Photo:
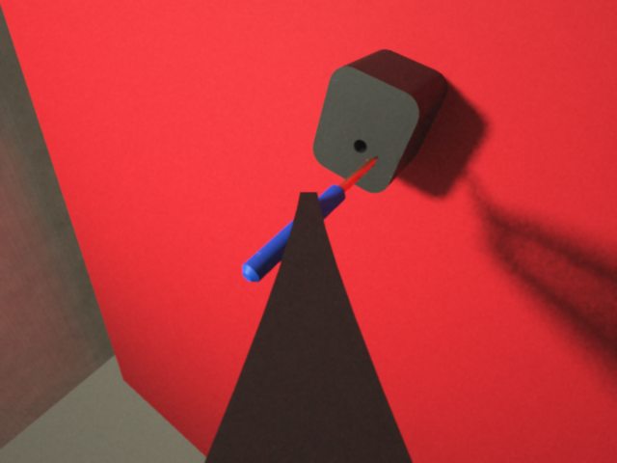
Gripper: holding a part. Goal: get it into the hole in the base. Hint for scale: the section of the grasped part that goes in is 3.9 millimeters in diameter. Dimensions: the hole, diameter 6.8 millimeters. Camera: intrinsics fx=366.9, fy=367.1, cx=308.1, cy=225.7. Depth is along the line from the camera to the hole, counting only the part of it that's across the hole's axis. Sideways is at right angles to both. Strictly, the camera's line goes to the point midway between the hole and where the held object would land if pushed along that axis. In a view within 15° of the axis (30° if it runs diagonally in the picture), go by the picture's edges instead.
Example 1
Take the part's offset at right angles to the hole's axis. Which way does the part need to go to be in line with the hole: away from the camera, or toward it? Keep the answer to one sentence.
It needs to go away from the camera.
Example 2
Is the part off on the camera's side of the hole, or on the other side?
the camera's side
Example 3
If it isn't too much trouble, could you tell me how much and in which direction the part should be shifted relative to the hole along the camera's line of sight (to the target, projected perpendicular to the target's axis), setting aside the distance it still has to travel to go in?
11.5 mm away from the camera
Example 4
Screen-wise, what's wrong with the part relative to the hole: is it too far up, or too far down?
It's too far down on the screen.
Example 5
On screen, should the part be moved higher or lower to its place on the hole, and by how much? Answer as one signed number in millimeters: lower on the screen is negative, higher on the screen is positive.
+8.5 mm
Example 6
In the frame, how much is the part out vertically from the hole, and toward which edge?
8.5 mm, toward the bottom edge
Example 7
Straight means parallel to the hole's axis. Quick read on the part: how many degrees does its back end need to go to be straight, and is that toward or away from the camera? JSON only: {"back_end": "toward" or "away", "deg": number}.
{"back_end": "toward", "deg": 11.7}
